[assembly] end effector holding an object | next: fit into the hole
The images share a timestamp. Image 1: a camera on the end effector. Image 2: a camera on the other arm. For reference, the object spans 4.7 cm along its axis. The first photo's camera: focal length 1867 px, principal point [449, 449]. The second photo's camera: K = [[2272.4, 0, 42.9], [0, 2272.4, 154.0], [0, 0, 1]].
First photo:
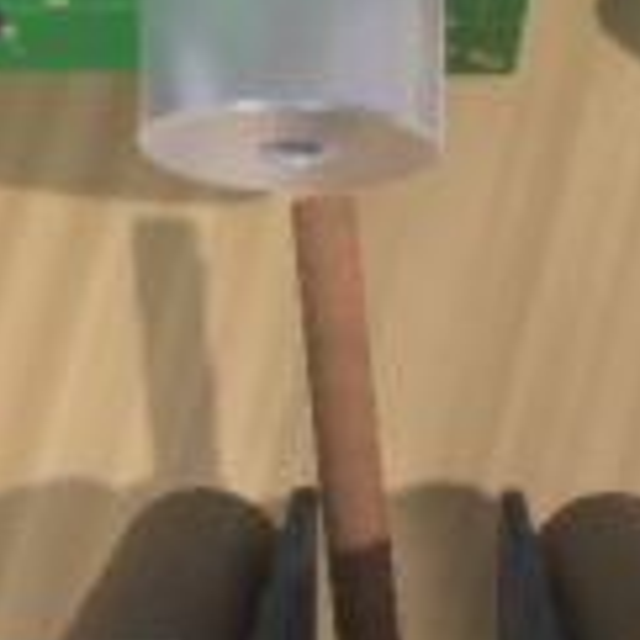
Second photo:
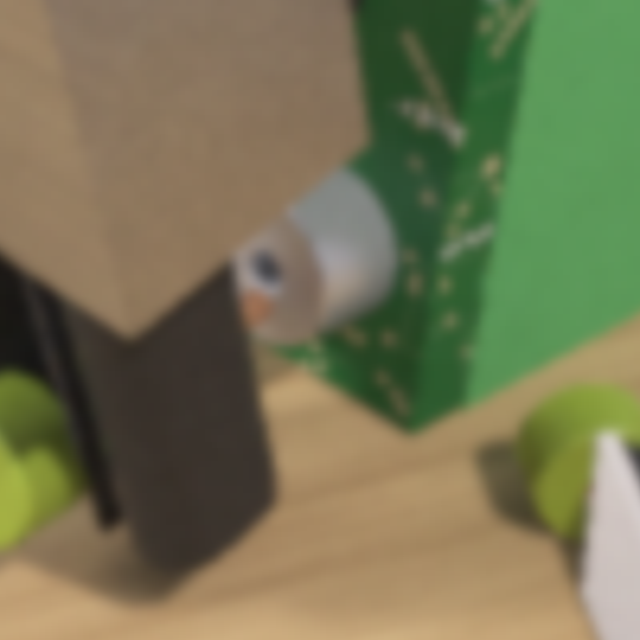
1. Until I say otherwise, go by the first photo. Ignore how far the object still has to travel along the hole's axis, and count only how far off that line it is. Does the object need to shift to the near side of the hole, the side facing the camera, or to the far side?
near
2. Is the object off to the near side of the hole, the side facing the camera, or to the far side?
far
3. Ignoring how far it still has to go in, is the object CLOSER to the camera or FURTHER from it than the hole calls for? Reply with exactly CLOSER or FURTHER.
FURTHER
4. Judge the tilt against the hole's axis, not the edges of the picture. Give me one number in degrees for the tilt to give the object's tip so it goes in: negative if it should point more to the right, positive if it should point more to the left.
-6°
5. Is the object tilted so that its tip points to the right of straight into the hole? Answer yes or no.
no
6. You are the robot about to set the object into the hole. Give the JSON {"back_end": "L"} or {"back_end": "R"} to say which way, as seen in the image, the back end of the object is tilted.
{"back_end": "R"}
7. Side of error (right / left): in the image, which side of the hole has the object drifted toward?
Right
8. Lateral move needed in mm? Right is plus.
-1.9 mm
